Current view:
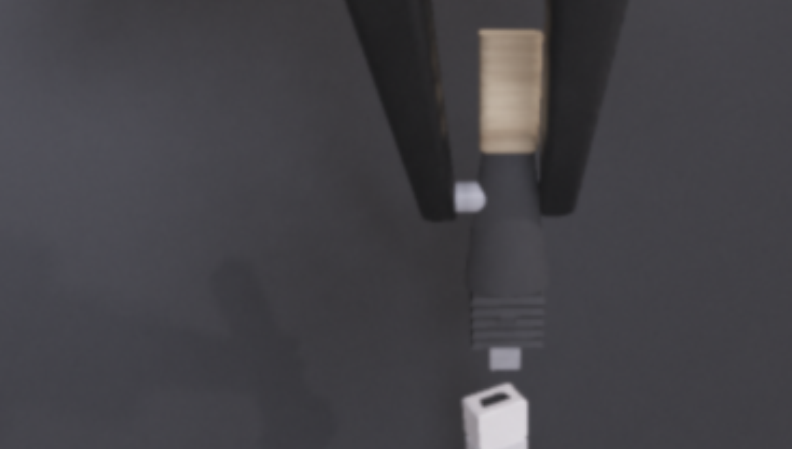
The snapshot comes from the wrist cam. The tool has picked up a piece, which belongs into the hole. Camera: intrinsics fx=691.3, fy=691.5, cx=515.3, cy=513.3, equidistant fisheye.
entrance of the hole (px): [494, 399]
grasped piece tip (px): [504, 366]
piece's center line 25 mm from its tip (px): [506, 241]
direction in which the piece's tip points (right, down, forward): [-0.02, 0.67, 0.74]
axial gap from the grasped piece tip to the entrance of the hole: 7.9 mm
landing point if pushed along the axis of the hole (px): [506, 400]
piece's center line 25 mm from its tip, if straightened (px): [500, 240]
